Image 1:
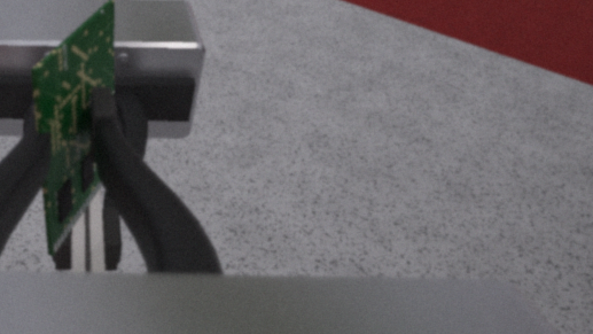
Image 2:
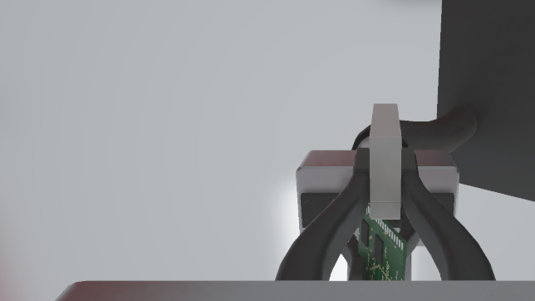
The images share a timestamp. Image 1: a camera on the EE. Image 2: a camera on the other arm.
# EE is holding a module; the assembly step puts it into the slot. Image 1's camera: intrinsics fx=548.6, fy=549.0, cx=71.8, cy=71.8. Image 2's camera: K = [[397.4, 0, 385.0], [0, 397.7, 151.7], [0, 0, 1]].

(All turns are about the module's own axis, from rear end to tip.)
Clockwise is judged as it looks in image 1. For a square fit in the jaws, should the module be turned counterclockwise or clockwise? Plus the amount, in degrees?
counterclockwise, 29°
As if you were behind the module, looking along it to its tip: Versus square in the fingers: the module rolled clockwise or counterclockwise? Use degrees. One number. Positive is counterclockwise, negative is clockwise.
-29
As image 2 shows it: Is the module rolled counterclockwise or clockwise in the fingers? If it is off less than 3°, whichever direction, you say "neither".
counterclockwise
